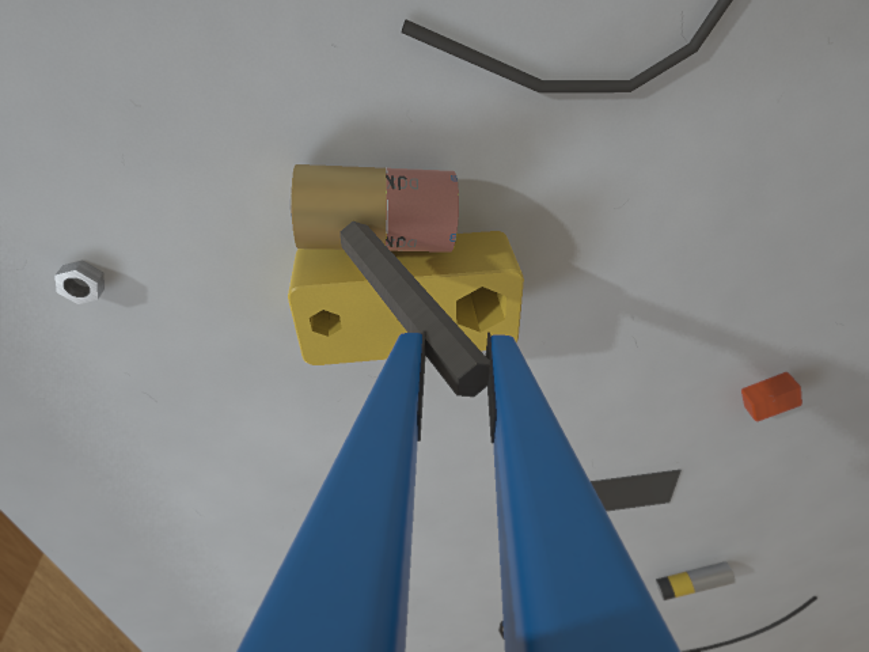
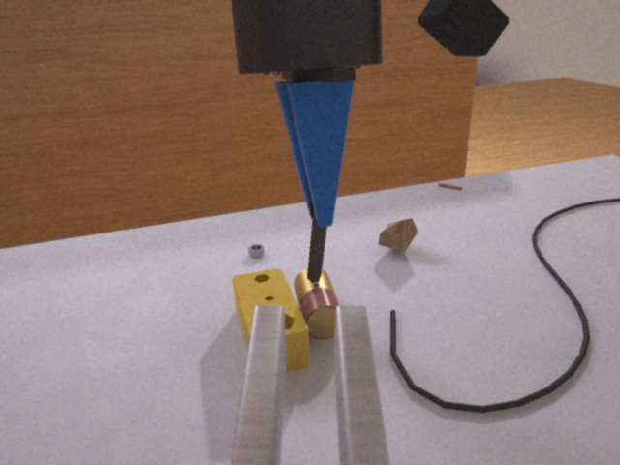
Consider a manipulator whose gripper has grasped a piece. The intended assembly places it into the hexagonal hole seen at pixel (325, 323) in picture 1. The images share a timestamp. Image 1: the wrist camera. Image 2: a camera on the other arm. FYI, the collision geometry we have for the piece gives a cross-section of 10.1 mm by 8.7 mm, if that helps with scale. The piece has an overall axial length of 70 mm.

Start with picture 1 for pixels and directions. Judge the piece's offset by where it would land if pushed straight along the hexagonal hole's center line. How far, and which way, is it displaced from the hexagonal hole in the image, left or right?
7 mm right
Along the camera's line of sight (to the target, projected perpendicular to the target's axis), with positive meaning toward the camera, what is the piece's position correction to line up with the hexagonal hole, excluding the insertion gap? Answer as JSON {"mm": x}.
{"mm": -35}
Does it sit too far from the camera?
No.
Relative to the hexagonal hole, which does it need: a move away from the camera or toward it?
away
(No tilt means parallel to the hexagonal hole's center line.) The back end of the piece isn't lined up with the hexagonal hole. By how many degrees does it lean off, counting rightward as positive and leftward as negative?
+22°
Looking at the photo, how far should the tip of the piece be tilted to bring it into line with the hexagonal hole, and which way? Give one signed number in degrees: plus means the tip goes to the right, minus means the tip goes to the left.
22°
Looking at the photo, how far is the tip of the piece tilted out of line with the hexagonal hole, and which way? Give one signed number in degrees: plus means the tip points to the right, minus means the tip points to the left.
-22°
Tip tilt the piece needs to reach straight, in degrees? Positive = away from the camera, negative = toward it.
-4°
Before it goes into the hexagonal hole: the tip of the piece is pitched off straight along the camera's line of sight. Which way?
Away from the lens
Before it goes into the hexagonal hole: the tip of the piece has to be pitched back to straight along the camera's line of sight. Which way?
Toward the lens
